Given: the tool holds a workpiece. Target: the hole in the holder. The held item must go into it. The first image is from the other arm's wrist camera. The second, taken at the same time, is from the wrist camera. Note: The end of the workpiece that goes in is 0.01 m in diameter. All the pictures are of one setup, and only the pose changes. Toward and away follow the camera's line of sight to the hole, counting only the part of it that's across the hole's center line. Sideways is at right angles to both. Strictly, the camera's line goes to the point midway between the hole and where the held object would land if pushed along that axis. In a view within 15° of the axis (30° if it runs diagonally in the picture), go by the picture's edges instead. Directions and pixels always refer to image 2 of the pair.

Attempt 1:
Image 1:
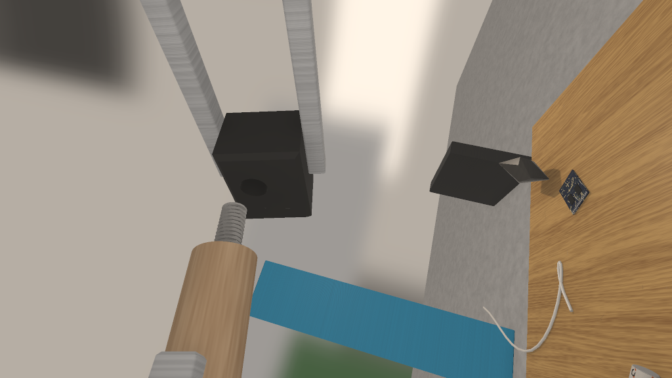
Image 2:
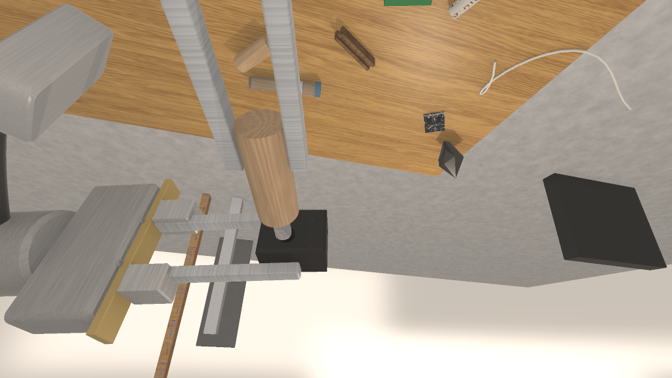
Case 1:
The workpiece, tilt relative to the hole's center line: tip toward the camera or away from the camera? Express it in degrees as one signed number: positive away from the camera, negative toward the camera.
-2

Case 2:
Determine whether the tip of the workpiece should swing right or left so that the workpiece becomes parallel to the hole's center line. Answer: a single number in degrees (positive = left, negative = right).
-1

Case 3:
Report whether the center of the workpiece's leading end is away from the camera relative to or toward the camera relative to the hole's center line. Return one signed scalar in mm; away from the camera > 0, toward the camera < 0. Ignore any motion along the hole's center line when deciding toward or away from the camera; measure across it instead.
-5.9

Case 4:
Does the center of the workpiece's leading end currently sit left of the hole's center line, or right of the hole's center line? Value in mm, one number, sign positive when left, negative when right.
1.6

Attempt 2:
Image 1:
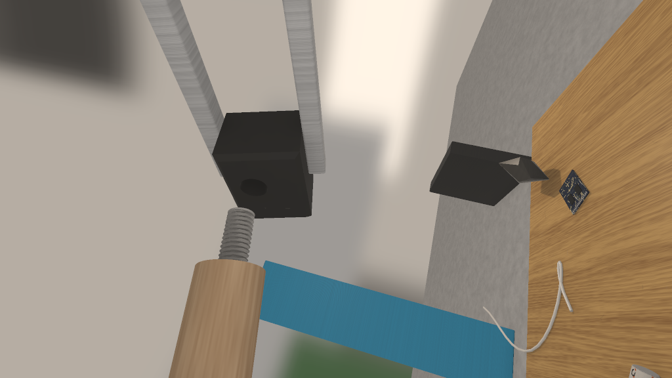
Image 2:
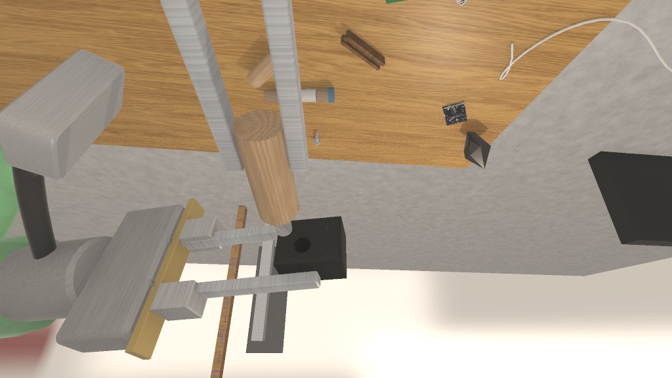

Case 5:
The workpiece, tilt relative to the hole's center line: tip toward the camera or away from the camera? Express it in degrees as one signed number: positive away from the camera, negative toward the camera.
4

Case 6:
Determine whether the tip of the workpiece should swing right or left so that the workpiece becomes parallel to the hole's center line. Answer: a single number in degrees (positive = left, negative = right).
-7

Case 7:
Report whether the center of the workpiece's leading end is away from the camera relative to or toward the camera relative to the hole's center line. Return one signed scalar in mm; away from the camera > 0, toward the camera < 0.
3.2

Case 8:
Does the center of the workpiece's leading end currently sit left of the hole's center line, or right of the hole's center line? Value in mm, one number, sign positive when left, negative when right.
6.4
